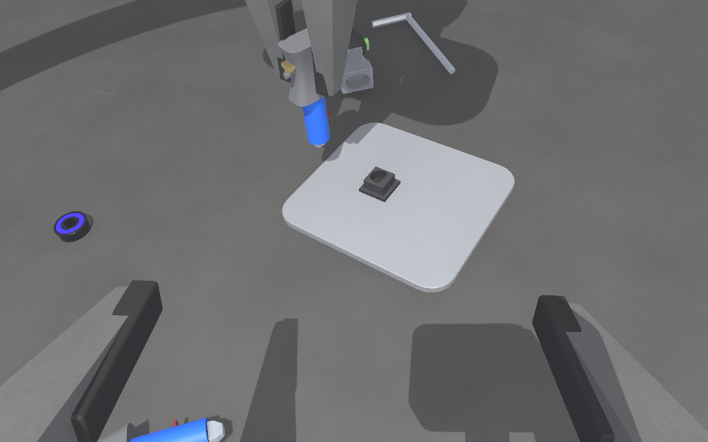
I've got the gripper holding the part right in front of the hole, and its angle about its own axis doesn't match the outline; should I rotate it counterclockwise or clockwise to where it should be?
Rotate it 17° counterclockwise.

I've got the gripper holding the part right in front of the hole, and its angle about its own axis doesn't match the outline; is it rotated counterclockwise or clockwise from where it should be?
It's rotated 17° clockwise from where it should be.

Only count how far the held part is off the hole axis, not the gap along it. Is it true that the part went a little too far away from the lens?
Yes

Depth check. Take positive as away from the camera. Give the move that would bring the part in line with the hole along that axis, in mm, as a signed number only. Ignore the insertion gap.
-17.7

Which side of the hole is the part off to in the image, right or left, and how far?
Left, 28.7 mm

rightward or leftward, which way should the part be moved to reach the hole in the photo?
rightward
